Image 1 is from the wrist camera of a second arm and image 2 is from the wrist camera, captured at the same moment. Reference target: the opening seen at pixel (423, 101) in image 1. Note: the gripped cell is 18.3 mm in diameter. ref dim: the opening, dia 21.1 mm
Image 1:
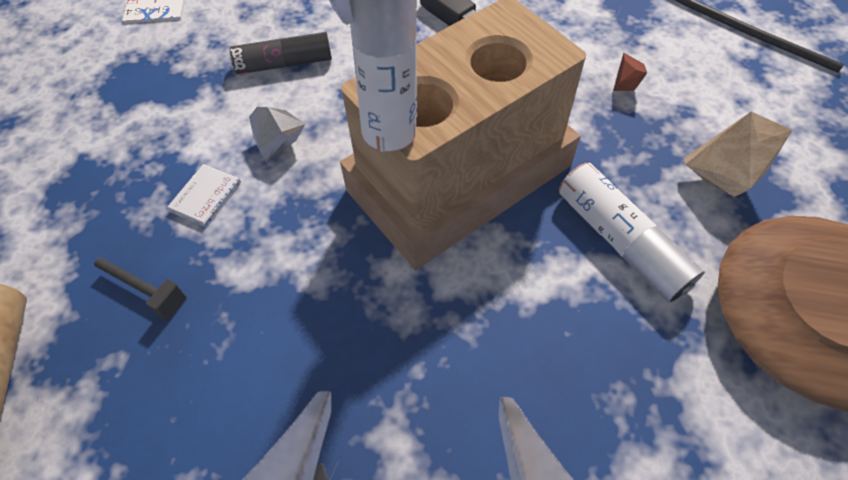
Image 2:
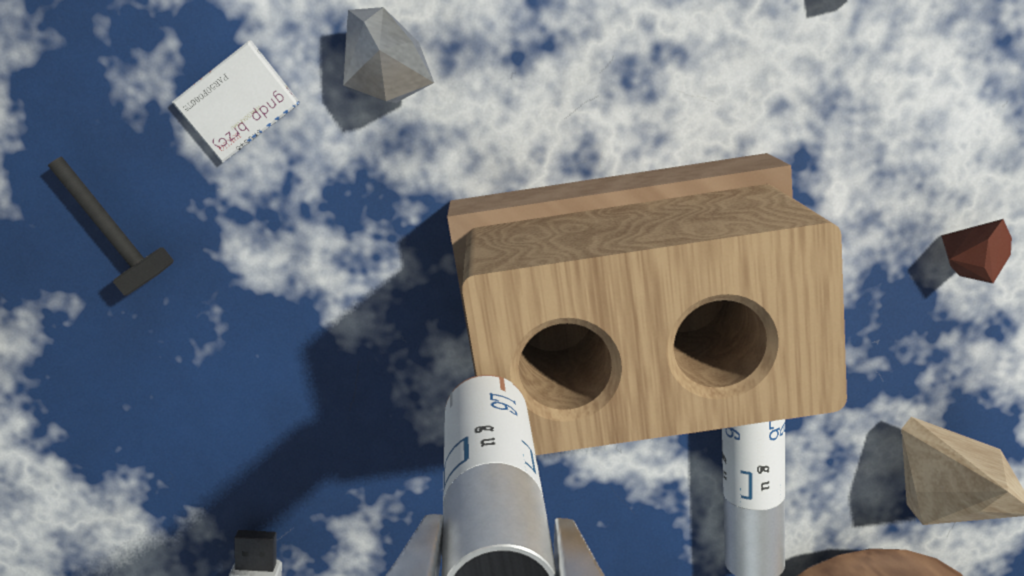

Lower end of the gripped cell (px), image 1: (389, 132)
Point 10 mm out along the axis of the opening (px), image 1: (422, 79)
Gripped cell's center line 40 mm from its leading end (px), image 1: (383, 34)
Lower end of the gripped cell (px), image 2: (485, 411)
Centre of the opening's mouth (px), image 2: (566, 370)
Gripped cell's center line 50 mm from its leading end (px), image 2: (496, 540)
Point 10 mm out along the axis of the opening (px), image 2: (570, 388)
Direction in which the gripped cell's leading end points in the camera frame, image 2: [-0.06, -0.30, 0.95]
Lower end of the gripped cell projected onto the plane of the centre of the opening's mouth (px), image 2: (485, 407)
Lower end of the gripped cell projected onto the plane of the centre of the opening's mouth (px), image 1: (389, 136)
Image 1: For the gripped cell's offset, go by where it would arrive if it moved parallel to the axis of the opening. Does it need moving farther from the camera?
Yes.
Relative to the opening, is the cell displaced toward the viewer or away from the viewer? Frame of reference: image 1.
Toward the viewer
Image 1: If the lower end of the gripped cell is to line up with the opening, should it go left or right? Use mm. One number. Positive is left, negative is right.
-12.5
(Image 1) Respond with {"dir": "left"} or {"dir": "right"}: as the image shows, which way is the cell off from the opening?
{"dir": "left"}
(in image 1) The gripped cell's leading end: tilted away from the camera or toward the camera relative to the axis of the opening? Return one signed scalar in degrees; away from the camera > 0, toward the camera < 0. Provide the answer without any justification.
-1
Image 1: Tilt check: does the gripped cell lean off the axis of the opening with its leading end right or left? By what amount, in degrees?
Left, 2°
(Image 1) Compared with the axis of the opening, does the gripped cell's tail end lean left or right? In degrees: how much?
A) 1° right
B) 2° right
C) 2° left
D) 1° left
B
